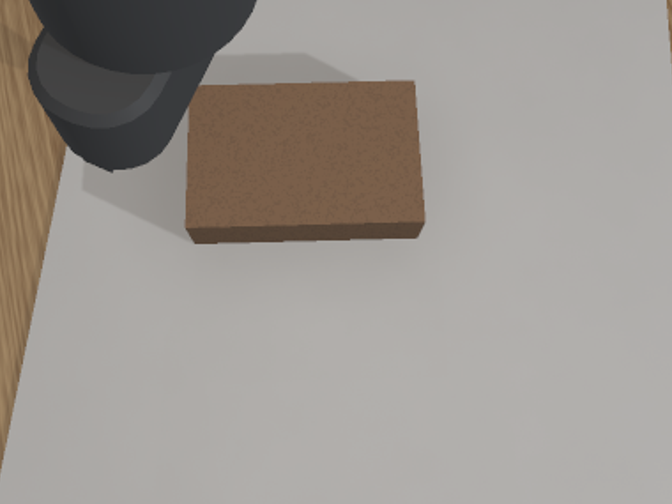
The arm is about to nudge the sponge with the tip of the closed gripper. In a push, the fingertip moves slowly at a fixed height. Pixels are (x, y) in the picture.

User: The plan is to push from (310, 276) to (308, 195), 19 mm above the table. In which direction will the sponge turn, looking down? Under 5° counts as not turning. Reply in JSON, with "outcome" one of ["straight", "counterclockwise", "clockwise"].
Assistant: {"outcome": "straight"}
